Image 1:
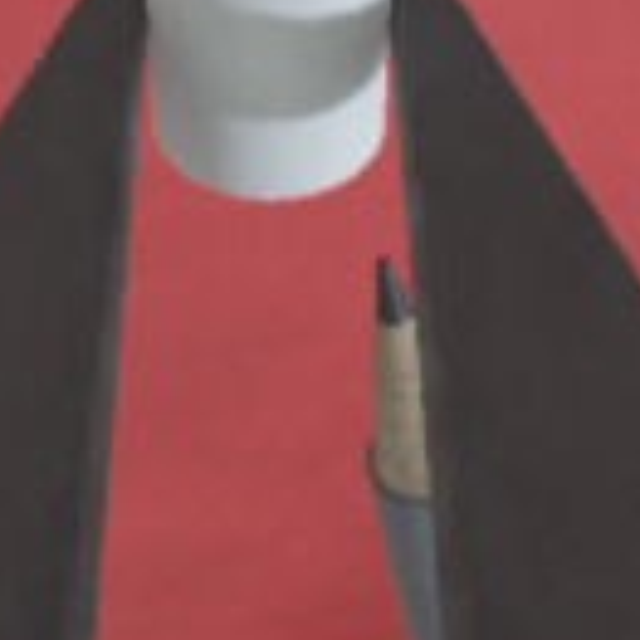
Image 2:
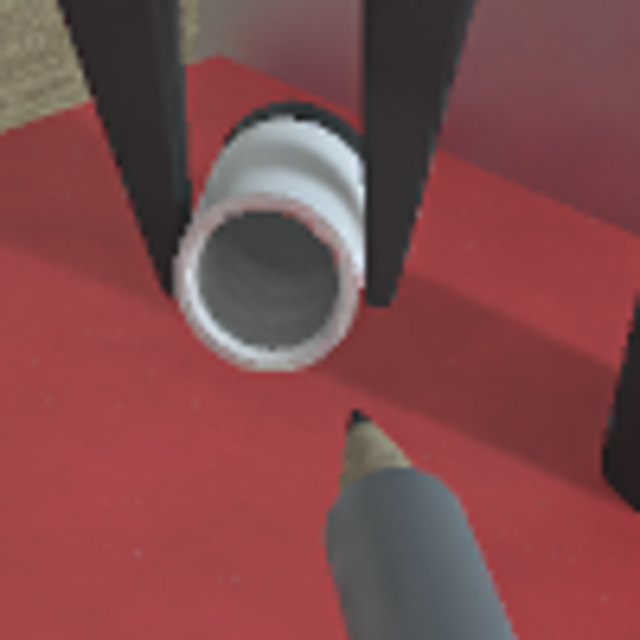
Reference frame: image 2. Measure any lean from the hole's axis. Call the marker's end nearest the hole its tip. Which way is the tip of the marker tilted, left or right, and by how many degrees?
Left, 10 degrees
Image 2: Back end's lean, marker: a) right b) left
a
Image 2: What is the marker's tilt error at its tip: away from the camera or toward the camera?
The tip is off by 5° away from the camera.
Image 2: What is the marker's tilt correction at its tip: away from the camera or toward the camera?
The tip needs 5° toward the camera.
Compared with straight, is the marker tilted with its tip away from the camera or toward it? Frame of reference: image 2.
It's tilted with its tip away from the camera.
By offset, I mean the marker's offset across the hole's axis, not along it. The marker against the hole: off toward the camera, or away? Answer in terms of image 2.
away
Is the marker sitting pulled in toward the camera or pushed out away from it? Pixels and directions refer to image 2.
Pushed out away from the camera, 2.2 mm.
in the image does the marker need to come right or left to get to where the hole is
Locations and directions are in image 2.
left
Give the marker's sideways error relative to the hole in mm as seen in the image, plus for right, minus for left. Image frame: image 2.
+12.5 mm
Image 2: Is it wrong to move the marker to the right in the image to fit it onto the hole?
Yes
